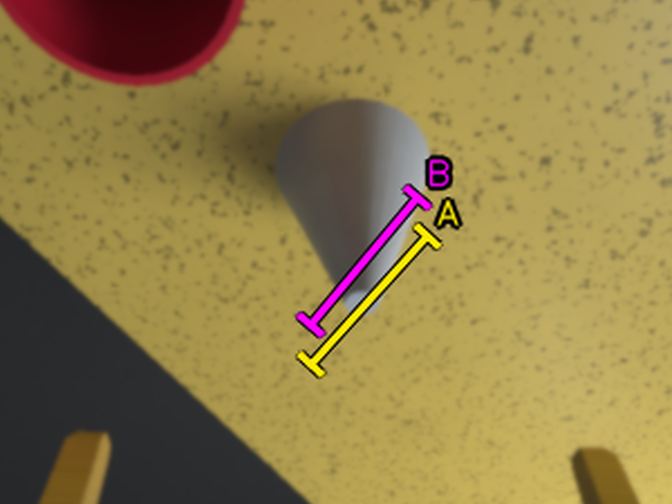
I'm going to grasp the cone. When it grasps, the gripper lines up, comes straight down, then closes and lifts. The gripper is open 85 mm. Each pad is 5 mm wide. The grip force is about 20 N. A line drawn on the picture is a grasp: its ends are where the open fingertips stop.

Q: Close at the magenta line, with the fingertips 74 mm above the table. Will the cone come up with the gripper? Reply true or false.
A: true
